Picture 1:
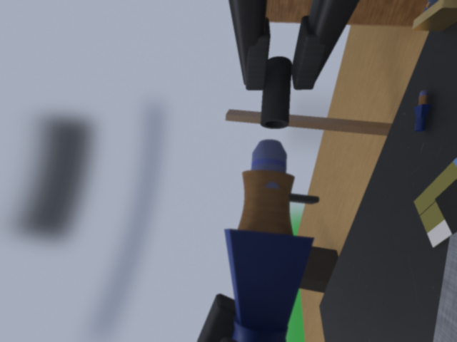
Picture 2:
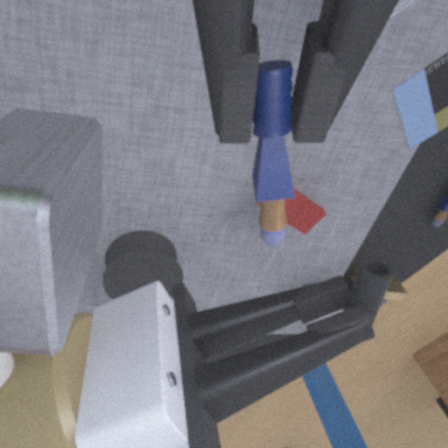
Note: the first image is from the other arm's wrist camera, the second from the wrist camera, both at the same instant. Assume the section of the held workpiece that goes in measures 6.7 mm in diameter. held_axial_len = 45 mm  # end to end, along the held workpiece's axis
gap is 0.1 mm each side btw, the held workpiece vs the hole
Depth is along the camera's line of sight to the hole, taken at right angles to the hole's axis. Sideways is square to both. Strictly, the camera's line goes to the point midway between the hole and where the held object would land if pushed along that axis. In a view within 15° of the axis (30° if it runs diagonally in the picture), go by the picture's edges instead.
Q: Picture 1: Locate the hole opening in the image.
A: (274, 124)
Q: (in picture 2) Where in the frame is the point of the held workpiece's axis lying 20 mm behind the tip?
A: (272, 176)
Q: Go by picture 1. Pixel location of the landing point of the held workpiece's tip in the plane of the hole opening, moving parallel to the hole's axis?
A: (275, 62)
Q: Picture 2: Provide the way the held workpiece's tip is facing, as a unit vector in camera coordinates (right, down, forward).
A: [0.15, 0.75, 0.64]
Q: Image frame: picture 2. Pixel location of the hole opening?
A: (376, 268)
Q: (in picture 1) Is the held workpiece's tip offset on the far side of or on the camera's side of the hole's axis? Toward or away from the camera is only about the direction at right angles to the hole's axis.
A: camera's side
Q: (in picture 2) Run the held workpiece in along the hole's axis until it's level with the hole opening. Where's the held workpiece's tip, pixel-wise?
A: (266, 288)
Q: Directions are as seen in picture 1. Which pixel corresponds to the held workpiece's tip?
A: (269, 143)
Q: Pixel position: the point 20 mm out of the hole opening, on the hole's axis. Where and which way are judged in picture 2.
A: (396, 215)
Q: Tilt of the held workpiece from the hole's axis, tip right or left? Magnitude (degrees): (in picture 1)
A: 1° left
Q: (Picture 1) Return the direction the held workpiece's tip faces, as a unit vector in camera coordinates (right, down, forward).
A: [0.10, -0.96, 0.27]
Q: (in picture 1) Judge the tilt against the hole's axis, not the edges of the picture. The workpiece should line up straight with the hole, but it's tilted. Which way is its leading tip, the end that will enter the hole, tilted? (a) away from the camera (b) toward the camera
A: a
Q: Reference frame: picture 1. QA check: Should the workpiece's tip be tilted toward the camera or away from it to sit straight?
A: The tip should be tilted 7° toward the camera.
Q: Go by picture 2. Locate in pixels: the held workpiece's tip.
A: (272, 241)
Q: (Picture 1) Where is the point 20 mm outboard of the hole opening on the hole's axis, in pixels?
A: (271, 178)
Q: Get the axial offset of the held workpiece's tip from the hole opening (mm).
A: 17.9
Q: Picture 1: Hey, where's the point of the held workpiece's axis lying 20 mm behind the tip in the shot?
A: (264, 248)
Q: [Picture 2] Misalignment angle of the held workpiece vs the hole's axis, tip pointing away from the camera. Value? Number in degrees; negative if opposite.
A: 3
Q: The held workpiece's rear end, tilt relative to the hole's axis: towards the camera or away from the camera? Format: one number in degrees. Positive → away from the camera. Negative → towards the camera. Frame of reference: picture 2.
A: -3
